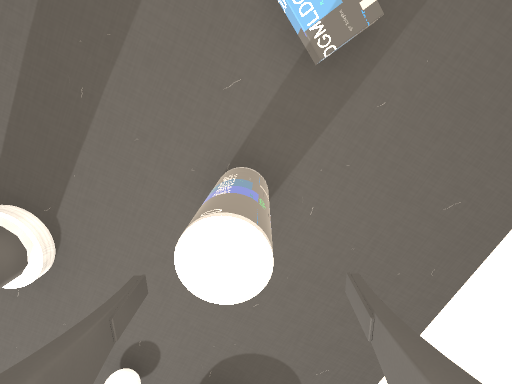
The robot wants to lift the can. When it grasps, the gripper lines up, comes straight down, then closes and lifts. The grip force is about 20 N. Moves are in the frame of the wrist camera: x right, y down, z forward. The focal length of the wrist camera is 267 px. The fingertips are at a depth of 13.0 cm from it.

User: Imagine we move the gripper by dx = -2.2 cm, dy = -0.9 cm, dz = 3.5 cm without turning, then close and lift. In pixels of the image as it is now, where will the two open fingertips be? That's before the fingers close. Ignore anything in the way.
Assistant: (135, 250) and (291, 248)

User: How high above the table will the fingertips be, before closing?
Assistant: 11.1 cm

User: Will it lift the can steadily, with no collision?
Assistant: Yes.

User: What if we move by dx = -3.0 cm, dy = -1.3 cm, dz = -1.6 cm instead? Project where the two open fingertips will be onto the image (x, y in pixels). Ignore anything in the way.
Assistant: (62, 266) and (287, 264)

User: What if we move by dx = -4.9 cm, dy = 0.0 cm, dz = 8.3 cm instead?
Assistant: (127, 248) and (248, 247)
